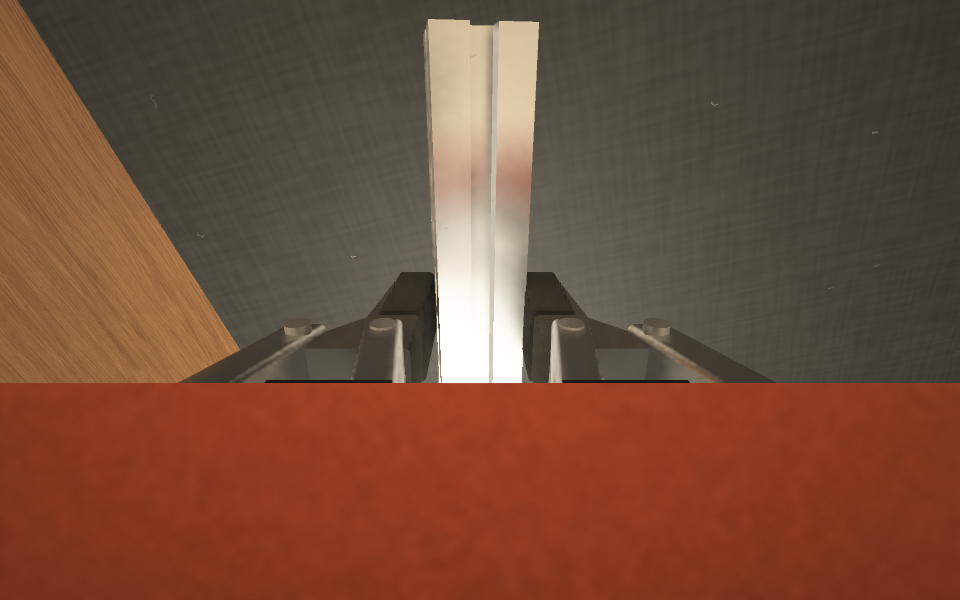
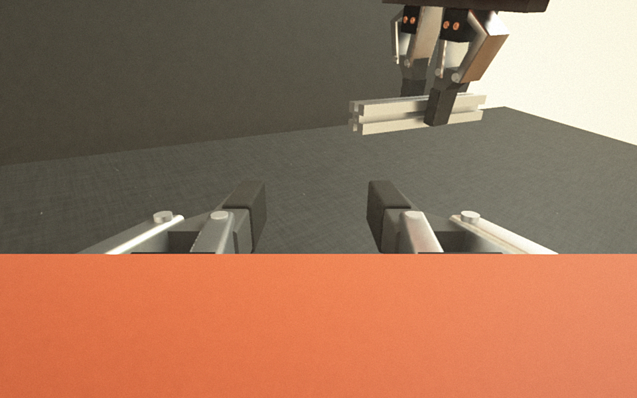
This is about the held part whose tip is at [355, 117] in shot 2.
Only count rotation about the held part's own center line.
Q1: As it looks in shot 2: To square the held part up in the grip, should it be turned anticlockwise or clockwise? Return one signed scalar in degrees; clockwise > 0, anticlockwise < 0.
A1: 9

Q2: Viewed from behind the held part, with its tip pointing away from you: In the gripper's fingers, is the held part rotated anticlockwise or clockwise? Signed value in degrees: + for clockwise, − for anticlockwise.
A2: 9
